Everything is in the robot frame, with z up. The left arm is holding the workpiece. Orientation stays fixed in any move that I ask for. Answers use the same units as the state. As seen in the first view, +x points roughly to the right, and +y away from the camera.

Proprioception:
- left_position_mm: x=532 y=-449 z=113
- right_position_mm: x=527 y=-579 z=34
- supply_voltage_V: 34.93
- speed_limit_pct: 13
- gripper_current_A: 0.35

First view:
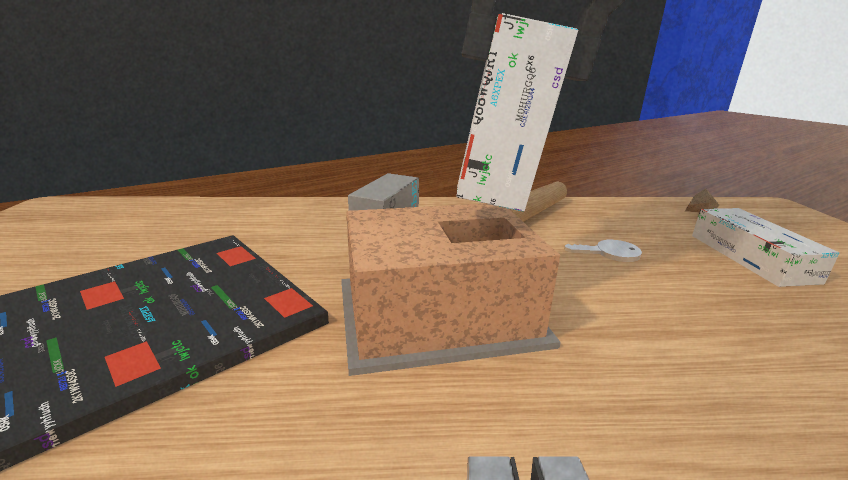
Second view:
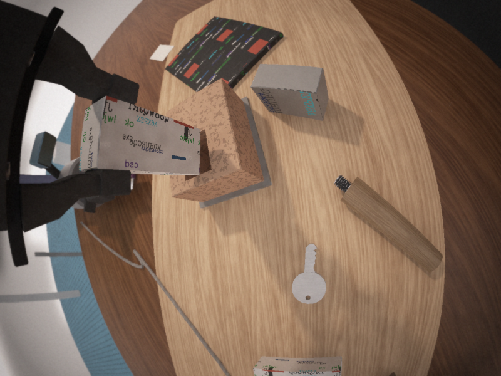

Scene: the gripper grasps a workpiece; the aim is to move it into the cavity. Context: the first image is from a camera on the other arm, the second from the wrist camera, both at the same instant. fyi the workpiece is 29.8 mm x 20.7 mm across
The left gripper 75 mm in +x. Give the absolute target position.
x=607 y=-449 z=113
